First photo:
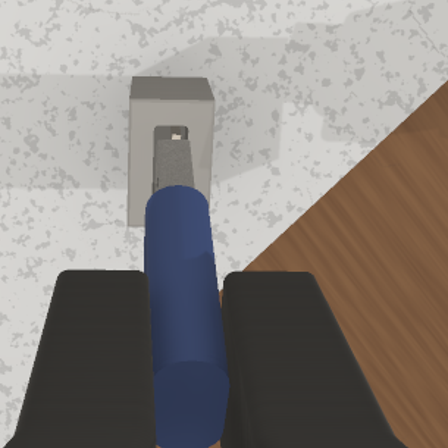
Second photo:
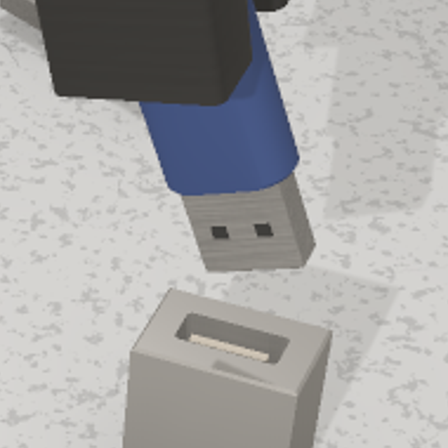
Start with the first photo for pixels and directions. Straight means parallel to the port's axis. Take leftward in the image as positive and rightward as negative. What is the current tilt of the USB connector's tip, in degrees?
1.8°
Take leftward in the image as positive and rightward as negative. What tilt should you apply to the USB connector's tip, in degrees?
-1.8°
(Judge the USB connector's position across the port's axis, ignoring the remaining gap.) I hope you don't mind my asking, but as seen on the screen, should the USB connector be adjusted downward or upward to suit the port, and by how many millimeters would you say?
Downward, 2.2 mm
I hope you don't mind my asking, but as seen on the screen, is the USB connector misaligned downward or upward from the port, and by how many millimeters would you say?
Upward, 2.2 mm
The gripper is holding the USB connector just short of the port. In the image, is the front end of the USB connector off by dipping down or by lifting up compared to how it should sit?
up
